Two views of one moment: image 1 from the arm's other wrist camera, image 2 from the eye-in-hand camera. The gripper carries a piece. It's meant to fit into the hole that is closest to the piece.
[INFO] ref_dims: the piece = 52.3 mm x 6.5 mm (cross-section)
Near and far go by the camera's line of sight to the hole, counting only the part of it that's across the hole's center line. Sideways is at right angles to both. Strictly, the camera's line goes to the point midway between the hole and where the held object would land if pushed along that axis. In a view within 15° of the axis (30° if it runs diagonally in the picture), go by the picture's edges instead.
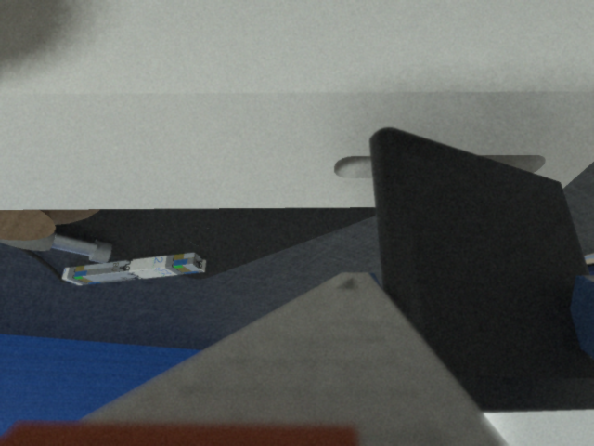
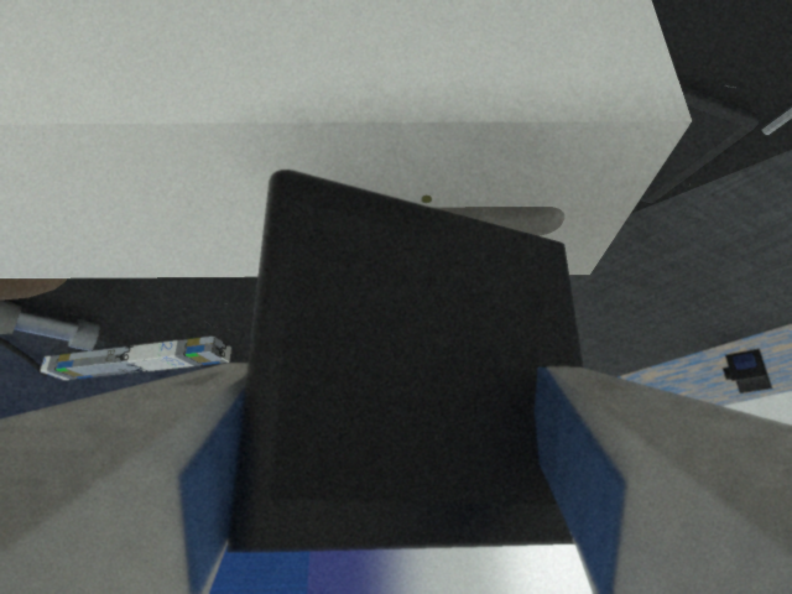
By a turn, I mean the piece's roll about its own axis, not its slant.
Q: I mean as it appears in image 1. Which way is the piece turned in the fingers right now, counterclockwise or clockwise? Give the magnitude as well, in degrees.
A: 25 deg clockwise
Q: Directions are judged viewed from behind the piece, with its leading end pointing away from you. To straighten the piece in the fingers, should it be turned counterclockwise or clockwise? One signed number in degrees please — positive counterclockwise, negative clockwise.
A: 25
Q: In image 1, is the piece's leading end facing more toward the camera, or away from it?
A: Away
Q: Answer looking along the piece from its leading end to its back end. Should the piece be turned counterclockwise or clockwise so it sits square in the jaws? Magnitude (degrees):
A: 25 deg clockwise
